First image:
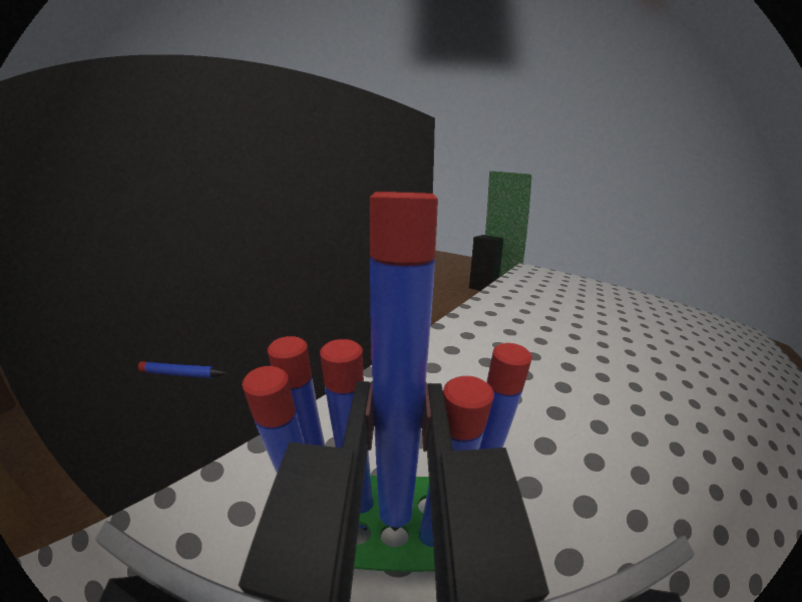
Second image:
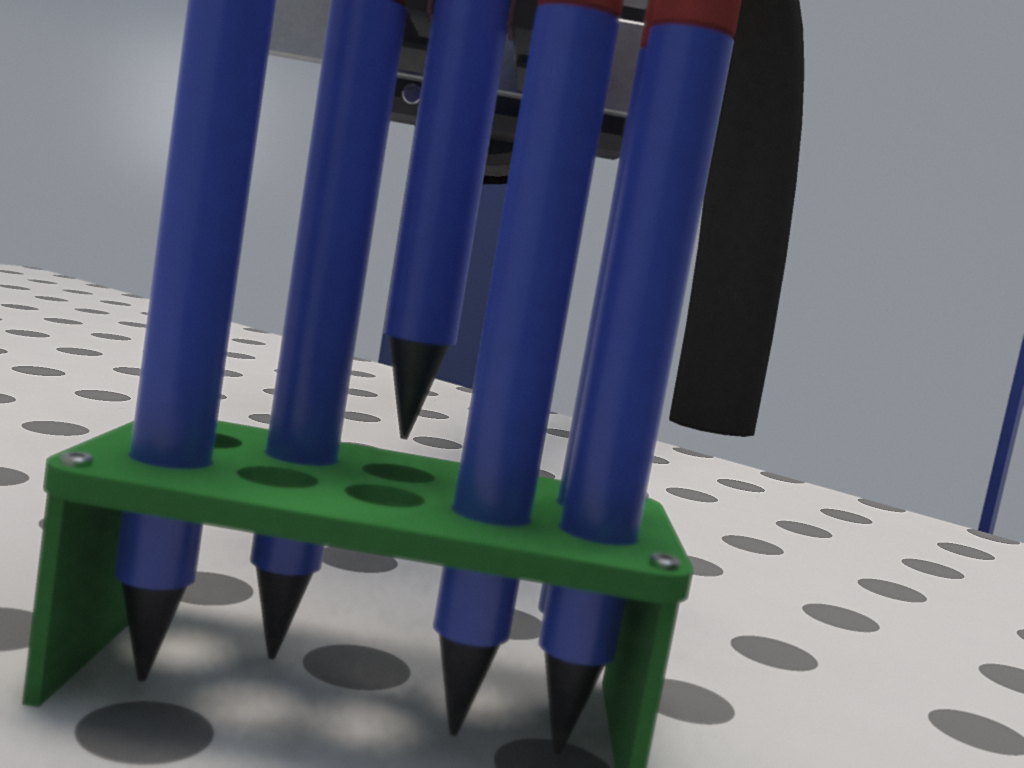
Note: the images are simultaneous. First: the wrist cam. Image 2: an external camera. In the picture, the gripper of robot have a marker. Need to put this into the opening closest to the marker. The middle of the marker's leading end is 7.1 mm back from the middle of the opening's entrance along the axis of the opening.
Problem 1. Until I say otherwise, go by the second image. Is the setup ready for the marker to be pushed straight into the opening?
Yes. It's lined up and straight, so guide it straight in.
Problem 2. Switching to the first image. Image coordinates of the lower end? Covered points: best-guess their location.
(395, 530)
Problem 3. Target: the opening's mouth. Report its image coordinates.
(394, 534)
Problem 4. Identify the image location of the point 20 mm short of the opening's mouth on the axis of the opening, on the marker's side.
(395, 520)
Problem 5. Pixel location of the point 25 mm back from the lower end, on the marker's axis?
(395, 509)
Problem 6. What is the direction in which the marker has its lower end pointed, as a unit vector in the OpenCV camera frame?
[-0.02, 0.93, 0.36]
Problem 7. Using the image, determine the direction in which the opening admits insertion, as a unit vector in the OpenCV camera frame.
[-0.02, 0.93, 0.37]
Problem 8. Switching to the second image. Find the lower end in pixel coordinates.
(403, 438)
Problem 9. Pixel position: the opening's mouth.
(398, 472)
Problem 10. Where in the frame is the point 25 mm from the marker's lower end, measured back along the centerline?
(423, 316)
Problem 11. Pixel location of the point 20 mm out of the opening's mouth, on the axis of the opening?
(414, 376)
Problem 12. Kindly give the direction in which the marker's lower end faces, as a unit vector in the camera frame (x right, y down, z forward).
[-0.17, 0.98, 0.13]
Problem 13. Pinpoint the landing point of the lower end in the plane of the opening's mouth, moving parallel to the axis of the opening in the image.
(398, 472)
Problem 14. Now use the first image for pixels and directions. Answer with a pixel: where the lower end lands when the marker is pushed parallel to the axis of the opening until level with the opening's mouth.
(394, 534)
